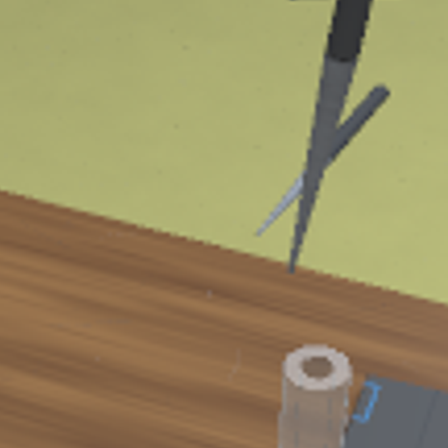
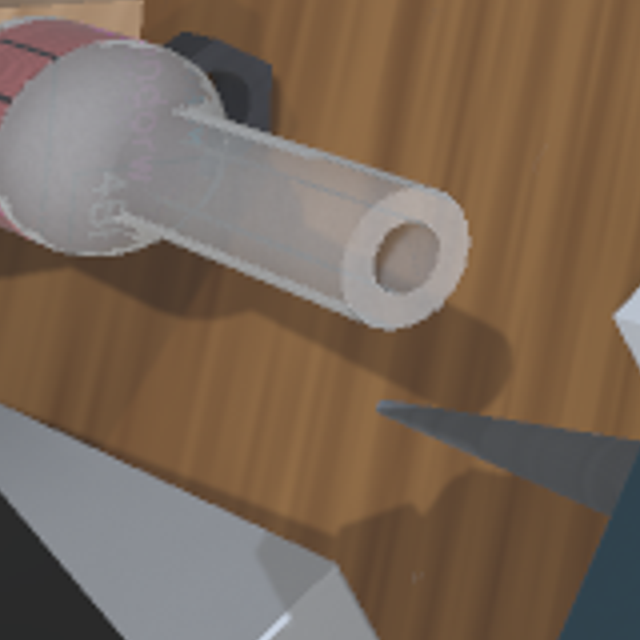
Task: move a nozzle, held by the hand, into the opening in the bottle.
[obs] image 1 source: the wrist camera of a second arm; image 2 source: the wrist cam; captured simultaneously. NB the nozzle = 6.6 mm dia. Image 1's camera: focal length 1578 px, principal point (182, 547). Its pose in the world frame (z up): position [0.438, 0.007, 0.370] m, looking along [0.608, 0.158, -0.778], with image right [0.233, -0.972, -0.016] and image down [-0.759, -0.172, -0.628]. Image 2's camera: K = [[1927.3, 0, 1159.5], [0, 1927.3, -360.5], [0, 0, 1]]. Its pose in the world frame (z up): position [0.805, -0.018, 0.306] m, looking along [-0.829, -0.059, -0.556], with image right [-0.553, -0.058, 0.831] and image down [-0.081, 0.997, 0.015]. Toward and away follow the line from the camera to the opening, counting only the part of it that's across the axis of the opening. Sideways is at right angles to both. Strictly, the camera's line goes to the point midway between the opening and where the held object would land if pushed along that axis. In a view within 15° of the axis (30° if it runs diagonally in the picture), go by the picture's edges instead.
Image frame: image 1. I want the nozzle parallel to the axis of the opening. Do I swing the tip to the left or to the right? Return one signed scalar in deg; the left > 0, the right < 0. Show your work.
Tip at (290, 272)
50 mm back along its center line: (342, 52)
If it were straight, that would be at (303, 57)
The difference has a component of 37.9 px to the right
At about 5.31 px/mm, that's 37.9 / 5.31 = 7.1 mm
Its rear end leans asin(7.1 / 50) = 8° that way, so its tip points to the left
=> -8
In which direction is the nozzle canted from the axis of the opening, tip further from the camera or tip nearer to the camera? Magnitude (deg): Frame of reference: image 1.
Nearer, 4°
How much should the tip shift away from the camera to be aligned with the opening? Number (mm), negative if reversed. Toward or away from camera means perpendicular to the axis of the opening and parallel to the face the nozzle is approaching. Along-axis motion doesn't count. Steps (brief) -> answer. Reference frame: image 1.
Image 1: tip at (290, 272), opening at (317, 367)
Image 2: tip at (383, 407), opening at (407, 257)
Let g be the gap along the axis, d the offset away from image 1's camera, and s the offset to the right in image 1
s ≈ -7.2 mm
In image 1 it looks 19.5 mm out along the axis: 0.76 g + 0.65 d + 0.01 s = 19.5
In image 2 it looks 4.0 mm out along the axis: 0.57 g - 0.68 d - 0.46 s = 4.0
Solving: g = 15.5 mm, d = 12.0 mm
=> -12.0
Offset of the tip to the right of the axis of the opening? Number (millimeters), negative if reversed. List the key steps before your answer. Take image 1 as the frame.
Tip at (290, 272), opening at (317, 367)
Gap along the axis ≈ 15.5 mm
Pushed straight in, it lands at (286, 329)
Its miss has a component of 33.3 px to the left
Scale that way ≈ 4.65 px/mm
Offset = 33.3 / 4.65 = 7.2 mm
=> -7.2
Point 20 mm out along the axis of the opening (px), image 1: (323, 292)
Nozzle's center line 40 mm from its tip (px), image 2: (616, 476)
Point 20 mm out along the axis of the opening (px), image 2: (521, 300)
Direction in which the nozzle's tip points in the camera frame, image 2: [-0.73, 0.13, 0.67]
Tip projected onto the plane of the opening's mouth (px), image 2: (297, 367)
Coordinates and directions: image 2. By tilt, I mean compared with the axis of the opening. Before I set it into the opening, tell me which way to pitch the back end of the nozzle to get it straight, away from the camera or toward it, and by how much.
Away from the camera by 8°
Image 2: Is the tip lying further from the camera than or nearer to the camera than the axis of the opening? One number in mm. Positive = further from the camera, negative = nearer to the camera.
-5.3
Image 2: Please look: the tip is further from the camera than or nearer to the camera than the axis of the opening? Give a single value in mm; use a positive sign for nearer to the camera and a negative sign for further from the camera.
+5.3
